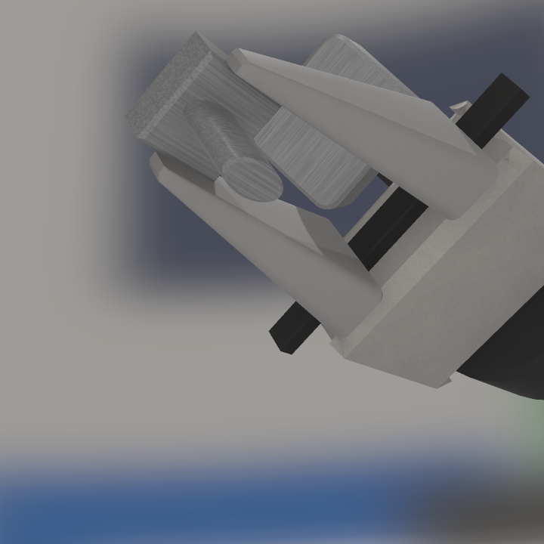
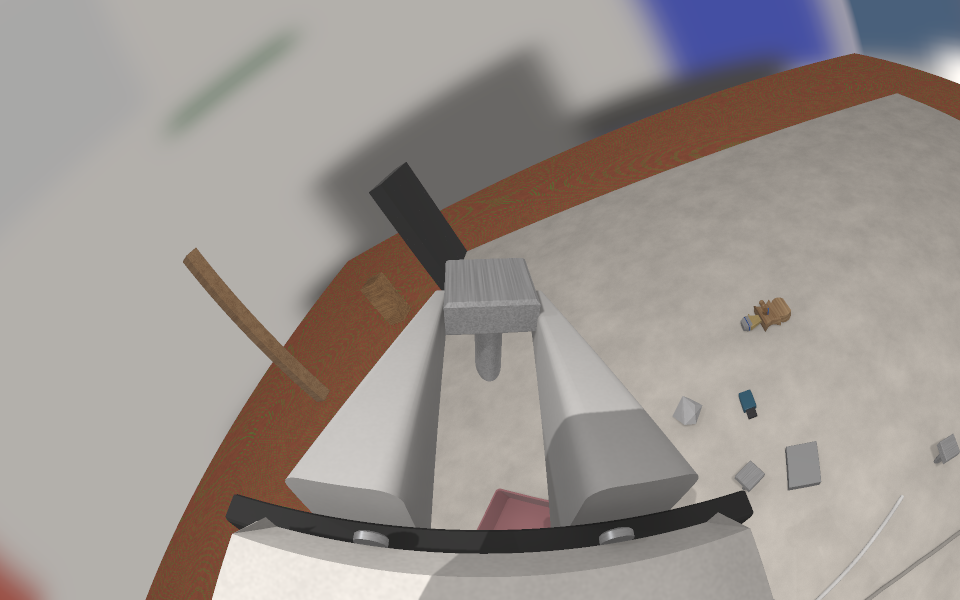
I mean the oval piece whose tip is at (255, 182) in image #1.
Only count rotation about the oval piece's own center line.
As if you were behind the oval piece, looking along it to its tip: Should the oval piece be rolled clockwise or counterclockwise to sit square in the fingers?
Clockwise
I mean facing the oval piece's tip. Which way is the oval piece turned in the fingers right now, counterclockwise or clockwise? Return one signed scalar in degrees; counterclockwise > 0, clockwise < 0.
-4
